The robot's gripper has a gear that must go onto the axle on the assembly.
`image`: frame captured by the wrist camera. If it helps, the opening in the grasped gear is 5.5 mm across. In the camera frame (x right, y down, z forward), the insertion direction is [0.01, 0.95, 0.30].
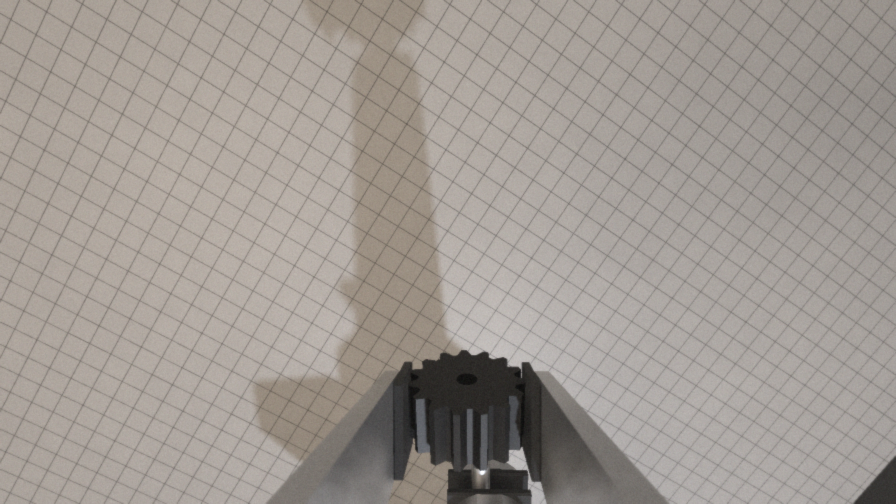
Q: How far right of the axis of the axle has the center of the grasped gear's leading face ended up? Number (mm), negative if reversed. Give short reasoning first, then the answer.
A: Leading end at (467, 430), axle at (480, 463)
Gap along the axis ≈ 10.6 mm
Pushed straight on, it lands at (467, 462)
Its miss has a component of 13.6 px left
Scale that way ≈ 3.64 px/mm
Offset = 13.6 / 3.64 = 3.7 mm
Final answer: -3.7
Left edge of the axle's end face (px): (471, 463)
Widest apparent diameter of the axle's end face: 18 px
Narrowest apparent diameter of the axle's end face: 13 px
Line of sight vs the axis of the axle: 49°
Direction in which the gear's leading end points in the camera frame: [0.01, 0.95, 0.30]
